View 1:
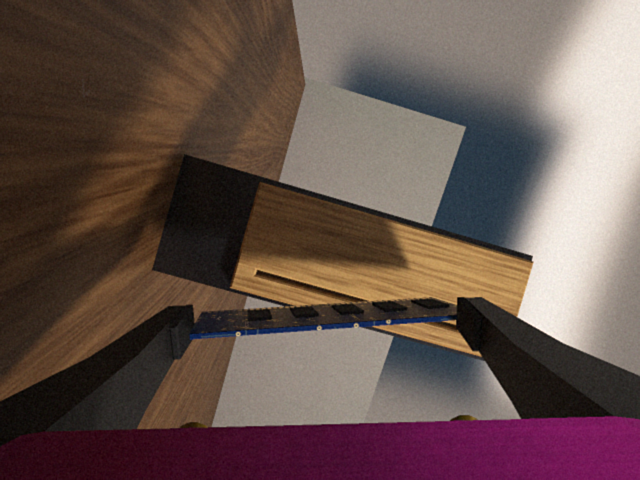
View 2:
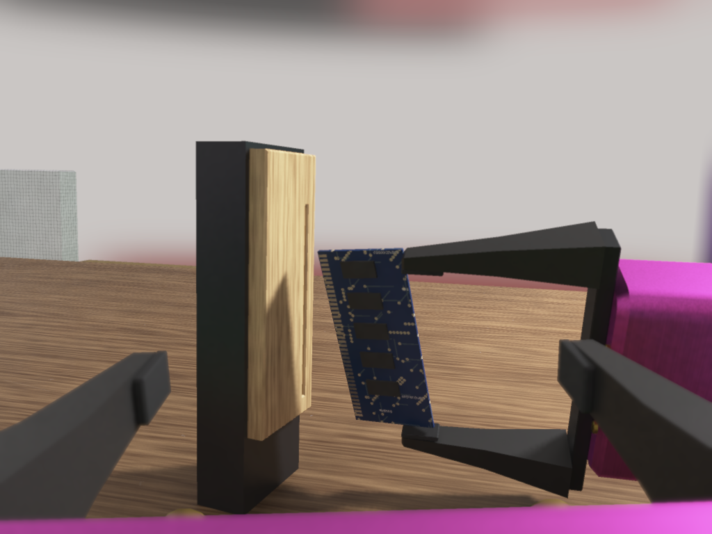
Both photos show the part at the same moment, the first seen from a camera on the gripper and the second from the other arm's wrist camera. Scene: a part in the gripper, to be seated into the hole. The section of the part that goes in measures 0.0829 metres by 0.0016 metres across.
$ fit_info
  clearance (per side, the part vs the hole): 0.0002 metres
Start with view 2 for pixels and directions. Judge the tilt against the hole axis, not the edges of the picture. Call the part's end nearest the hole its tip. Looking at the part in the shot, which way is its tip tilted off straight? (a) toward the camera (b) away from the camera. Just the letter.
b
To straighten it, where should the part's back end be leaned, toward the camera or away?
It should be leaned away from the camera.
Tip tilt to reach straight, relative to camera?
4.9° toward the camera.
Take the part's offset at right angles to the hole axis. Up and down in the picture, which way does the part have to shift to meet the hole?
Up
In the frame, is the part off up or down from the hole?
down
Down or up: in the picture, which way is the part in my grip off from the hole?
down
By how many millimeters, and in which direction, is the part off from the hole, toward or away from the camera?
7.1 mm away from the camera
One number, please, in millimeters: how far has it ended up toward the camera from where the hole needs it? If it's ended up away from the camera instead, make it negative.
-7.1 mm
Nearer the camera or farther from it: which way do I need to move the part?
Nearer the camera.
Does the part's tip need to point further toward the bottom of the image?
No
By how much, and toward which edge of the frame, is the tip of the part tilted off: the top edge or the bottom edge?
4.3° toward the bottom edge
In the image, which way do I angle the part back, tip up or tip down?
Tip up
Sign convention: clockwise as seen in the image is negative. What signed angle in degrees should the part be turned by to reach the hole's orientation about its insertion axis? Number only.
-18.0
